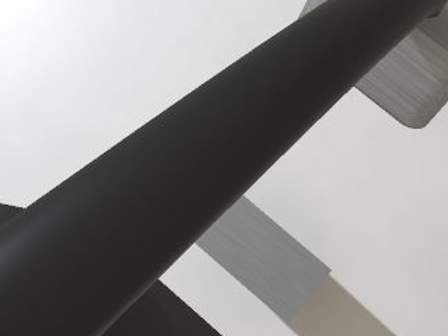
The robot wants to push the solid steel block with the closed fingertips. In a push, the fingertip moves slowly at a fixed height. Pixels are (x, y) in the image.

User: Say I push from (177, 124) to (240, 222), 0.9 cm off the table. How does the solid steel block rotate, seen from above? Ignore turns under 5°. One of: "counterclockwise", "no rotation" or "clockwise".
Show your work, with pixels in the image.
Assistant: In the image, it goes mostly down.
The center of mass is at (259, 252).
The push's line passes through the center of mass.
Pushing down, through the center of mass, slides it with almost no turn.
Answer: no rotation
